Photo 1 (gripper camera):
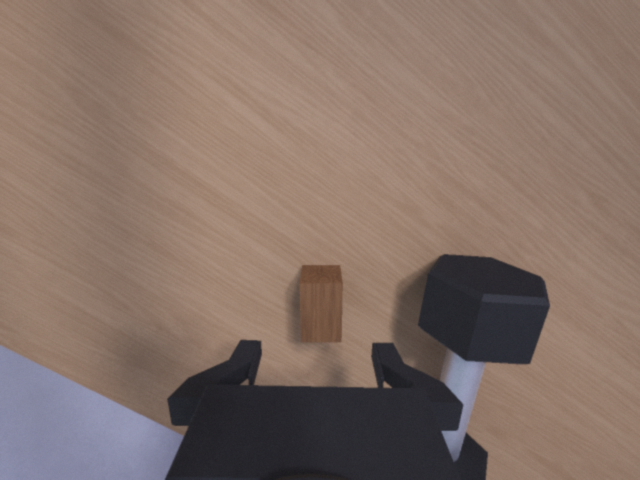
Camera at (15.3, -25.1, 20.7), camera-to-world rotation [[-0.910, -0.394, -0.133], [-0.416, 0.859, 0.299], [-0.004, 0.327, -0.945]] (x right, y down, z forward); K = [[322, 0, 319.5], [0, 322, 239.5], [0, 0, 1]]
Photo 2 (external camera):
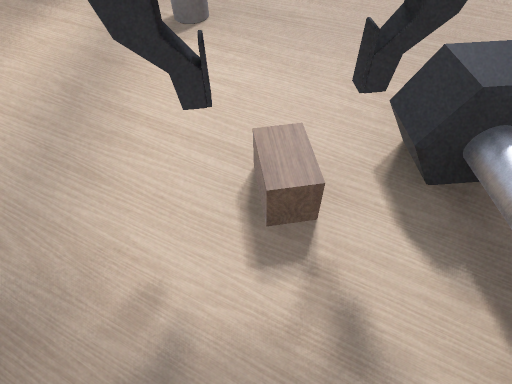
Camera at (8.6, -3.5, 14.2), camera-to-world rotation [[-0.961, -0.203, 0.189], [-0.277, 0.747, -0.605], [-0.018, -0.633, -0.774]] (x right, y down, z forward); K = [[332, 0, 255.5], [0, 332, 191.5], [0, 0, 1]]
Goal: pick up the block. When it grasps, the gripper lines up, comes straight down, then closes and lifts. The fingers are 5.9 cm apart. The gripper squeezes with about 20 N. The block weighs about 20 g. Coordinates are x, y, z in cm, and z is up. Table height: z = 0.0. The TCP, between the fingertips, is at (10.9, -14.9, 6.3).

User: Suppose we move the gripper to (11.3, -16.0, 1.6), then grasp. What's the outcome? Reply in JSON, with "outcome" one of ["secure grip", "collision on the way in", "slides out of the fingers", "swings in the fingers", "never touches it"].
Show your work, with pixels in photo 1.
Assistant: Open fingertips: (274, 288) and (363, 289)
Their height above the table: 1.6 cm
Way in: clear.
The fingers overlap it by 1.3 cm from their tips.
Width at the pads: 2.6 cm
Once gripped, the pads press on it head-on.
Weight: about 20 g
Center of mass: (321, 302), 1.1 cm horizontally from the middle of where it's gripped
The pads can hold that.
Answer: {"outcome": "secure grip"}
